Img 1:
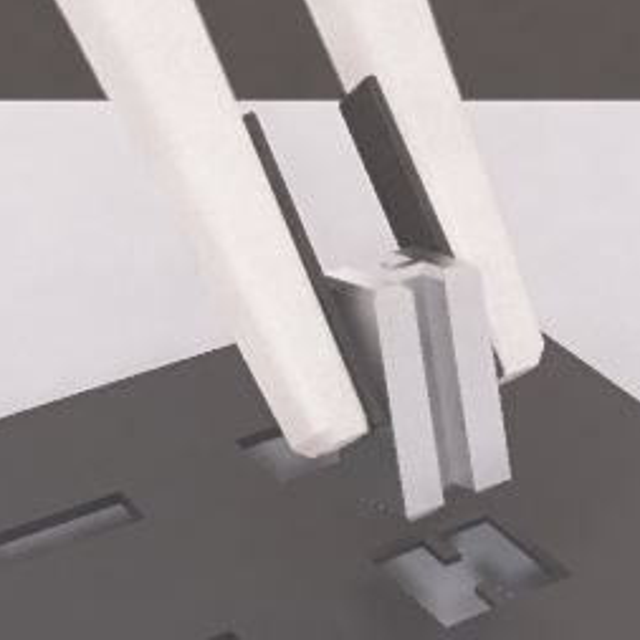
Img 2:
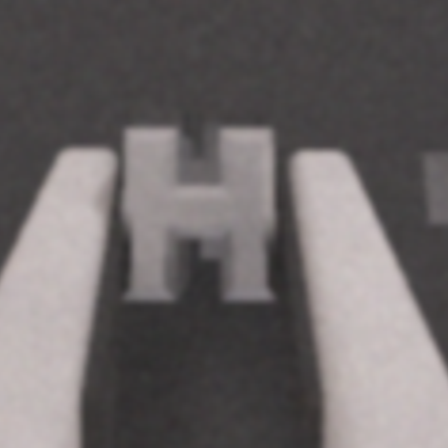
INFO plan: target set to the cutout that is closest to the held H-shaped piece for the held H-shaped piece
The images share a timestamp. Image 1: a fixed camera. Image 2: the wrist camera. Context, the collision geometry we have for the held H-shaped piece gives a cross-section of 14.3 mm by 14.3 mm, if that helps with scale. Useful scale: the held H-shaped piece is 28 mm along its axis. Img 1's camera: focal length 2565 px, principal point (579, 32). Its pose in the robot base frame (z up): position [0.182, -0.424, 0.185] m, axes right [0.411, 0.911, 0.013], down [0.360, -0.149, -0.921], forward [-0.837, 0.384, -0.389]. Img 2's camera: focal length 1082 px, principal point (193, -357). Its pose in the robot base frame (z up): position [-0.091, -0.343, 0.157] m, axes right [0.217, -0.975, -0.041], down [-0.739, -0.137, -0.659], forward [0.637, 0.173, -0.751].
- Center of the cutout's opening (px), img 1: (468, 563)
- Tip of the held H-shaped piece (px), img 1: (428, 492)
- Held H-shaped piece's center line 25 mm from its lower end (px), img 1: (397, 288)
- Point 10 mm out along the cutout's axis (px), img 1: (467, 491)
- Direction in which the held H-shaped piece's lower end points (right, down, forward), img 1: [0.13, 0.97, 0.19]
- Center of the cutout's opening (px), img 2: (192, 182)
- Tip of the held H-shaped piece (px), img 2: (208, 207)
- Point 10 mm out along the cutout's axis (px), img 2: (188, 158)
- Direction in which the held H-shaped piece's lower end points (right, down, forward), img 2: [0.05, 0.45, 0.89]
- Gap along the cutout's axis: 8.2 mm
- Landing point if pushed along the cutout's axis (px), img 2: (210, 225)
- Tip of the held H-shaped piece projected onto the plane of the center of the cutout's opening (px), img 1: (428, 550)
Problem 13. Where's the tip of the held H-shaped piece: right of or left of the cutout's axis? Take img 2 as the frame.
Right
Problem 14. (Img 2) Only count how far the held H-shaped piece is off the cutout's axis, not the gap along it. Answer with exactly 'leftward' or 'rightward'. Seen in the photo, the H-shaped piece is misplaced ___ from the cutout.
rightward
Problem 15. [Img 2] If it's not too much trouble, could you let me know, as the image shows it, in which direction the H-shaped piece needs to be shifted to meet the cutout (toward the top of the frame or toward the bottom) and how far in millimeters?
Toward the top of the frame, 4.9 mm
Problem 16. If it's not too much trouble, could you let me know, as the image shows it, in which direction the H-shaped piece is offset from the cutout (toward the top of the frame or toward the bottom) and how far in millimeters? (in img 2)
Toward the bottom of the frame, 4.9 mm
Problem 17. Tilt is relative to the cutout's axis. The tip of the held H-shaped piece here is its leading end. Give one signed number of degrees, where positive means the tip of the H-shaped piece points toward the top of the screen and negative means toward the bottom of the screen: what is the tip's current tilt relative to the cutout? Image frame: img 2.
14
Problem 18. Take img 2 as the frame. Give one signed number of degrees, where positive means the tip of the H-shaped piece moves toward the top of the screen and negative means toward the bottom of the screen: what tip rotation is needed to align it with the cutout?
-14
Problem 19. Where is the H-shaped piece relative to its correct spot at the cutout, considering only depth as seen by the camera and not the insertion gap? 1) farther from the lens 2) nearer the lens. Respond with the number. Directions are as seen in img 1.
1
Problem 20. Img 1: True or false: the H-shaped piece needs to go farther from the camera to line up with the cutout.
False
